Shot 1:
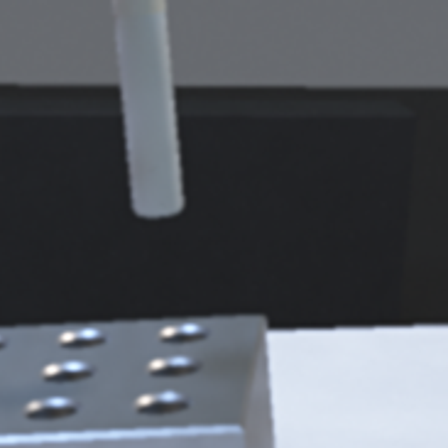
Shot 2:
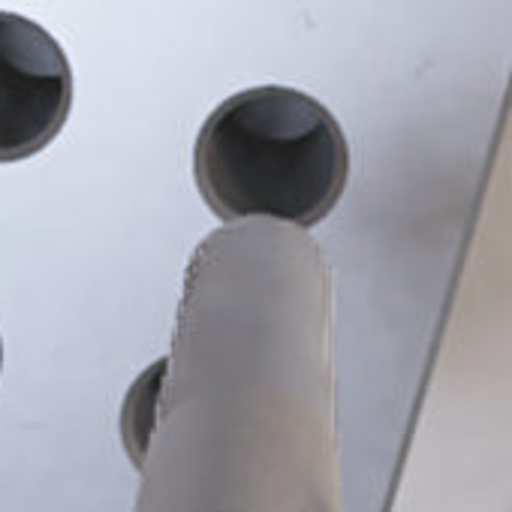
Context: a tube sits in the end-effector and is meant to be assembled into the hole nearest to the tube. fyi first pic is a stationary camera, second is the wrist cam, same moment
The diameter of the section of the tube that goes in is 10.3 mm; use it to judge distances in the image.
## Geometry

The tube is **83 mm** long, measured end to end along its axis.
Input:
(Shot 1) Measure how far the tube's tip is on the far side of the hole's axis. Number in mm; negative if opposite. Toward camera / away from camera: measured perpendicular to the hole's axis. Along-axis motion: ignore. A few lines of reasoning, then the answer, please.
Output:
Tip at (158, 210), hole at (173, 367)
Gap along the axis ≈ 35.2 mm
Pushed straight in, it lands at (174, 369)
Its miss has a component of 1.8 px nearer to the camera
Scale that way ≈ 1.45 px/mm
Offset = 1.8 / 1.45 = 1.2 mm
Answer: -1.2
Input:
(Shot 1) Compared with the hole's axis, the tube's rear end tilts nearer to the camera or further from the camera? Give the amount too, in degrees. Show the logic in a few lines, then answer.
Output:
If it were straight, the tube would be seen about 76° from end-on
It's seen about 76° from end-on
Its rear end leans 76 - 76 = 0°
Answer: 0°
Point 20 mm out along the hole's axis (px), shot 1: (164, 279)
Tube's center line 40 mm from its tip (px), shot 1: (140, 15)
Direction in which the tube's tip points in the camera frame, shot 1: [0.05, 0.90, 0.43]
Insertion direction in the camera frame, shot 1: [0.06, 0.90, 0.43]
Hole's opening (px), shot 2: (270, 162)
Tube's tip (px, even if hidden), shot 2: (259, 284)
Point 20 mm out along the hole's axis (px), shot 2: (264, 216)
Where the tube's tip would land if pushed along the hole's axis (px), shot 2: (270, 176)
